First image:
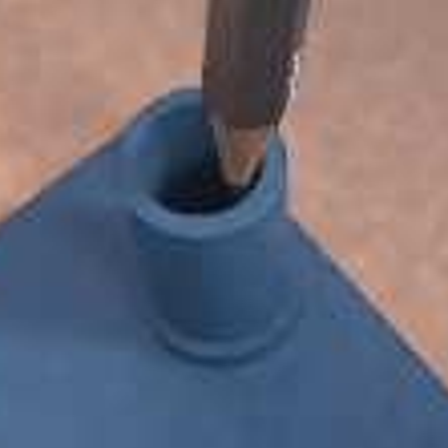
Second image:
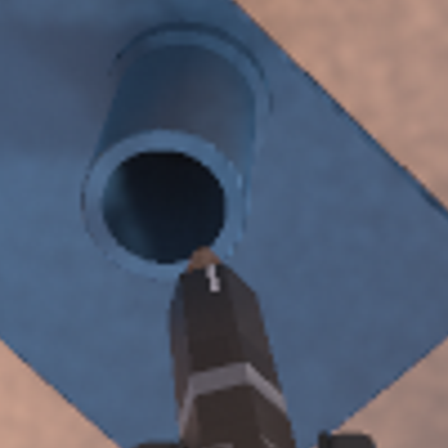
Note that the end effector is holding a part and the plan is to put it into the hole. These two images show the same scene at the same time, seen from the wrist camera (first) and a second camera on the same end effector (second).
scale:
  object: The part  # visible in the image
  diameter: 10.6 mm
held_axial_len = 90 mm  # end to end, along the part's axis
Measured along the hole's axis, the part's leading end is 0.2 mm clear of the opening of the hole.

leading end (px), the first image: (234, 198)
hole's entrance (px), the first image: (200, 158)
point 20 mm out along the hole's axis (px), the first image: (187, 78)
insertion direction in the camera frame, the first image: [0.00, 0.26, 0.96]
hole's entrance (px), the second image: (163, 207)
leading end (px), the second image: (201, 247)
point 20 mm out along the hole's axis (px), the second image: (150, 270)
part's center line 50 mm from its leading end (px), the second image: (227, 390)
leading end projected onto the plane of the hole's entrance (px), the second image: (202, 246)
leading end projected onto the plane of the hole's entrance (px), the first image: (234, 199)
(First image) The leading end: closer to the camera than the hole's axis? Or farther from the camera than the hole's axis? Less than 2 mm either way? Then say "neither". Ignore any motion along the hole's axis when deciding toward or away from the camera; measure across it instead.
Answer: closer
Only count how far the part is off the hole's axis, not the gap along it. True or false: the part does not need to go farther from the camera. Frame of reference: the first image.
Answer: False
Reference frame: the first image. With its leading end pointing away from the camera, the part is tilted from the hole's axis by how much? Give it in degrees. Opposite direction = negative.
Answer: -5
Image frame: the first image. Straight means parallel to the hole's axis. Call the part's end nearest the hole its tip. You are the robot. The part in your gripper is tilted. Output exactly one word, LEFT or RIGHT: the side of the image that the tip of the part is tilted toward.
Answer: LEFT
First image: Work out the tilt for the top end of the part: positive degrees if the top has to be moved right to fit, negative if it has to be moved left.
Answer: -8°
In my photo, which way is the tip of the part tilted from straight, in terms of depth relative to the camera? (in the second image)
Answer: Away from the camera
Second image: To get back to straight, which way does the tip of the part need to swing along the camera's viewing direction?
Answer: Toward the camera
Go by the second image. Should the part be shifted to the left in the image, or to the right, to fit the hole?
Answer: It should be shifted to the left.
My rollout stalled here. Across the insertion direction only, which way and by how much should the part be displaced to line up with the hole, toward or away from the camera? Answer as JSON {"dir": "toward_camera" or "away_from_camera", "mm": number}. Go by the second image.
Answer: {"dir": "toward_camera", "mm": 5}
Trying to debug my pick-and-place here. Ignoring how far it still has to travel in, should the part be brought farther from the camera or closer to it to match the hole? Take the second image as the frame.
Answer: Closer
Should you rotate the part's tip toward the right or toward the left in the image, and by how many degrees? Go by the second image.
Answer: Toward the right, 5°
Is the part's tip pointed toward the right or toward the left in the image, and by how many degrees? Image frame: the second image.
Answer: Toward the left, 5°
